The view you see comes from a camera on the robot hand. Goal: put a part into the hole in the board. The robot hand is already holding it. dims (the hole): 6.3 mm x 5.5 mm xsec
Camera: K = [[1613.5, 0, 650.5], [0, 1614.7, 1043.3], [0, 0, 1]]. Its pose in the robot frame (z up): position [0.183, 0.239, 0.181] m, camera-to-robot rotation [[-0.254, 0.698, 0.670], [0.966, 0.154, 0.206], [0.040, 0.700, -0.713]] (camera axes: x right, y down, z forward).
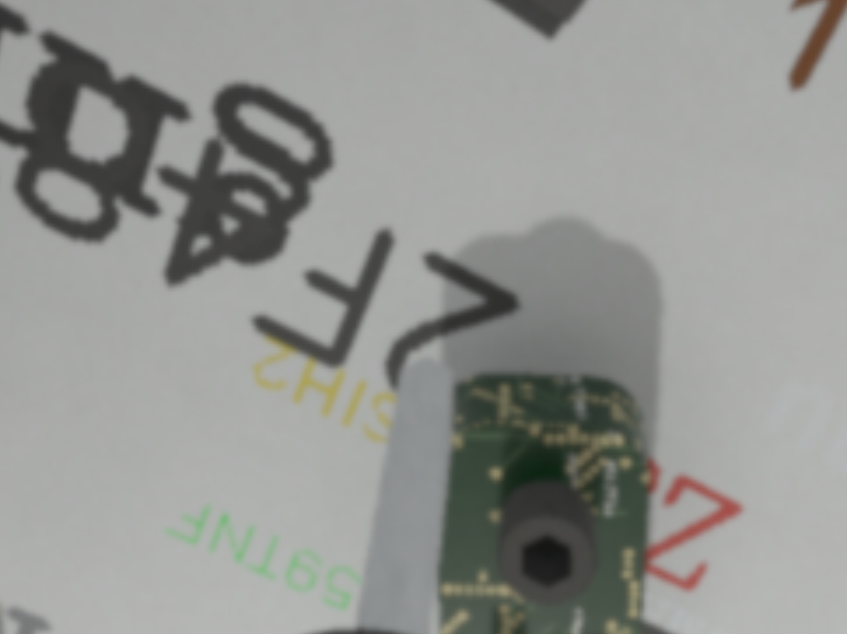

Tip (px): [427, 384]
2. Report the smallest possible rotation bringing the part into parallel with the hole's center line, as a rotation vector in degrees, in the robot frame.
[0, 0, 0]
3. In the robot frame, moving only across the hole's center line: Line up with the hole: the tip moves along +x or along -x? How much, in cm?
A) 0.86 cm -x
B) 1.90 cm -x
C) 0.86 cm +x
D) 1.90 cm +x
D
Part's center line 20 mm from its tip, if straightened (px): [414, 480]
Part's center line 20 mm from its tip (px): [414, 480]
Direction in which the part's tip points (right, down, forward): [-0.04, -0.70, 0.71]
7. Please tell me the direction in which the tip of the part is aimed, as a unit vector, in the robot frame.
[0.00, 0.00, -1.00]
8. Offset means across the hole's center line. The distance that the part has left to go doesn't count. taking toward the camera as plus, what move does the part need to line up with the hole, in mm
-20.8 mm
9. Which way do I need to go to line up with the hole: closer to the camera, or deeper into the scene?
Deeper into the scene.
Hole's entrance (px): [547, 561]
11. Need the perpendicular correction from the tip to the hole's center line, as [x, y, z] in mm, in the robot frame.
[19.0, 15.4, 0.0]
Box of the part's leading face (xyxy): [401, 355, 454, 411]
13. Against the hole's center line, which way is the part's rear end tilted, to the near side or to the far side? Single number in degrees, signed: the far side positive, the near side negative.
0
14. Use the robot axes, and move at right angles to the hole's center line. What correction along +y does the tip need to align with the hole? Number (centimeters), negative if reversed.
1.54
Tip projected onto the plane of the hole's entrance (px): [432, 350]
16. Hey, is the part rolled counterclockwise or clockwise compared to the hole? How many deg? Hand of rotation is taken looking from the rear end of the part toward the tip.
0°
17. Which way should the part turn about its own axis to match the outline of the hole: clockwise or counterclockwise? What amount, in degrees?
0°
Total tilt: 0°
